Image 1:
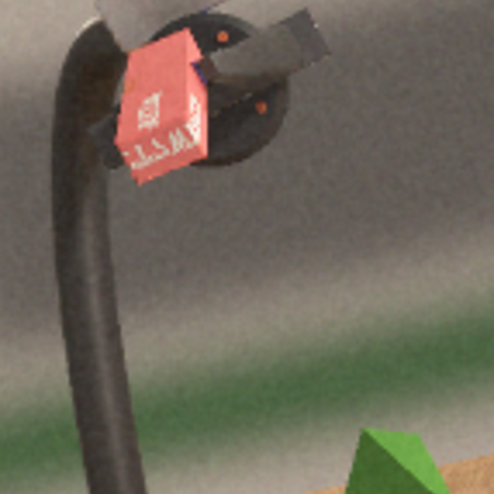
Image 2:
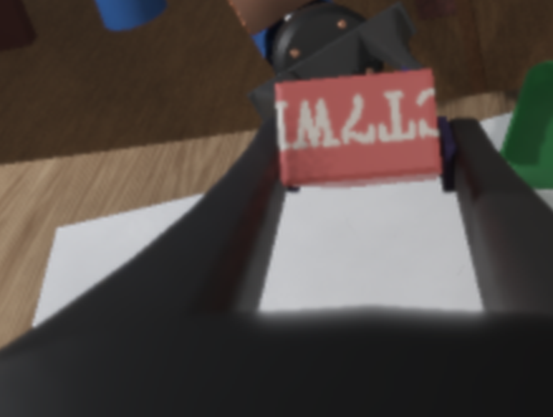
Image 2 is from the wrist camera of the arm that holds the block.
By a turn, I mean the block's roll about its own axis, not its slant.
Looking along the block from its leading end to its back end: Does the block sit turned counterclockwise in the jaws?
no
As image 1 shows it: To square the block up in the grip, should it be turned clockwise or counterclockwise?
counterclockwise
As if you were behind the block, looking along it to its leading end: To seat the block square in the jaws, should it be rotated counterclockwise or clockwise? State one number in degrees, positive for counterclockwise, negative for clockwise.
-5
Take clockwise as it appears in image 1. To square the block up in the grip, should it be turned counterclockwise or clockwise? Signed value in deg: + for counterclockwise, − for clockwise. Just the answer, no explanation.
+5
